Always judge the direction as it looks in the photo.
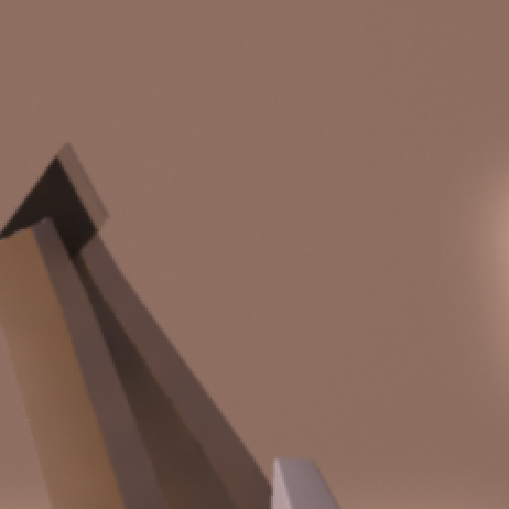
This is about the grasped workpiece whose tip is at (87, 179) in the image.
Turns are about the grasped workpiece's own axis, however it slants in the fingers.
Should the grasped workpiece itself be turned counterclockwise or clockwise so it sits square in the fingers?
Counterclockwise
